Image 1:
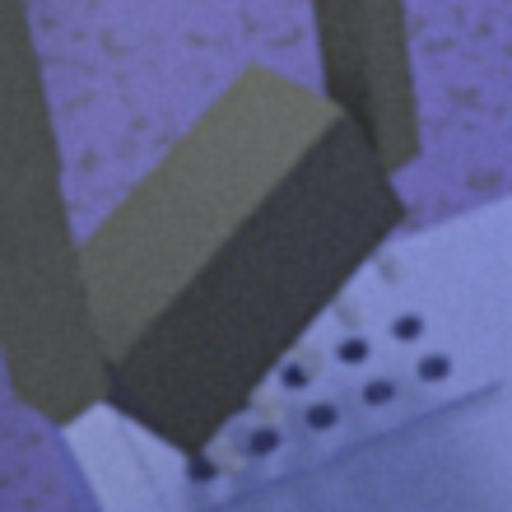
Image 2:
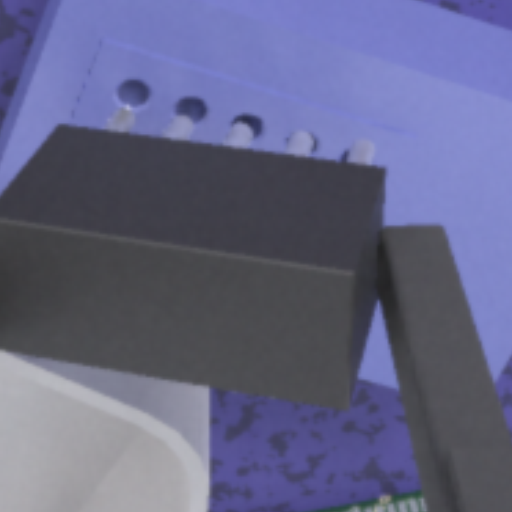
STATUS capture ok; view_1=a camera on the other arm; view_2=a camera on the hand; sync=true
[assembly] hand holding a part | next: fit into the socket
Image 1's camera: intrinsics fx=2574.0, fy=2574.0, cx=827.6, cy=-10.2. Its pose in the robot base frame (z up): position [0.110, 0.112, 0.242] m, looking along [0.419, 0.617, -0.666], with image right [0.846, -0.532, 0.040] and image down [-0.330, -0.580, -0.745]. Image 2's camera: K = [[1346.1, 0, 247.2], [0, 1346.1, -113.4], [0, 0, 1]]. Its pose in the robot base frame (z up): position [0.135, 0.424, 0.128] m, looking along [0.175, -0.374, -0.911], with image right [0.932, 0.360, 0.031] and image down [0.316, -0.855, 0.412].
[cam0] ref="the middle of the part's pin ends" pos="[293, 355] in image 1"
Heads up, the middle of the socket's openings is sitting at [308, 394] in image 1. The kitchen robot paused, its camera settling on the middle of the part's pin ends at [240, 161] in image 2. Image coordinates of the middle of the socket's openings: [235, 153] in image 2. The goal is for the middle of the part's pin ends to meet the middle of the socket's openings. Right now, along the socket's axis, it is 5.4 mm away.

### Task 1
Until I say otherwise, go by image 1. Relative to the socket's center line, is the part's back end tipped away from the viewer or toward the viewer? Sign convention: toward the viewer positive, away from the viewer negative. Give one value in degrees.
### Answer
4
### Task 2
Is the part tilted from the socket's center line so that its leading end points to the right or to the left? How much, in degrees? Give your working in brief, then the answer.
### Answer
Leading end at [293, 355]
30 mm back along its center line: [200, 226]
If it were straight, that would be at [269, 194]
The difference has a component of 73.0 px to the left
At about 8.48 px/mm, that's 73.0 / 8.48 = 8.6 mm
Its back end leans asin(8.6 / 30) = 17° that way, so its leading end points to the right
Final answer: right, 17 degrees
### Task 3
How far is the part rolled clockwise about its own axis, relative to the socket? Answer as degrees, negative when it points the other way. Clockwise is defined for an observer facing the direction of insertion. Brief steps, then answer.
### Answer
Across its leading end, its midline runs from [202, 460] to [381, 254]
Matched to the socket, that would run from [176, 432] to [408, 279]
So it's rolled about 21° anticlockwise
Final answer: -21
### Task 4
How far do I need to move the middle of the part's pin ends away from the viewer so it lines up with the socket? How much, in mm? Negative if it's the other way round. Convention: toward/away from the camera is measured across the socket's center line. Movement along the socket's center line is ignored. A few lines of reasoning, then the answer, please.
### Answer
Image 1: leading end at [293, 355], socket at [308, 394]
Image 2: leading end at [240, 161], socket at [235, 153]
Let g be the gap along the axis, d the offset away from image 1's camera, and s the offset to the right in image 1
s ≈ -1.1 mm
In image 1 it looks 5.3 mm out along the axis: 0.64 g + 0.77 d = 5.3
In image 2 it looks 1.1 mm out along the axis: 0.58 g - 0.62 d + 0.52 s = 1.1
Solving: g = 5.4 mm, d = 2.4 mm
Final answer: -2.4
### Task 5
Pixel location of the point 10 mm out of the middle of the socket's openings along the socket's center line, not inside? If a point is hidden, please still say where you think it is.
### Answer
[301, 344]
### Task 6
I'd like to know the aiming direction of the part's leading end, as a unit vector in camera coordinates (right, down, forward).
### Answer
[0.22, 0.62, 0.75]
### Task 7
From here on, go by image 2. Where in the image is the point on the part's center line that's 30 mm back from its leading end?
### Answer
[174, 290]
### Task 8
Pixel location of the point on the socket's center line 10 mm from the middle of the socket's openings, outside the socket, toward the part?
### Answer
[237, 199]
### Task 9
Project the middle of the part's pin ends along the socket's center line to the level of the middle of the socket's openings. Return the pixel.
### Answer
[239, 137]
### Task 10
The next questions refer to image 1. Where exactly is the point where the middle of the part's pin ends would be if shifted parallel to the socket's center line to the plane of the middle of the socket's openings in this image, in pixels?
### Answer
[297, 382]
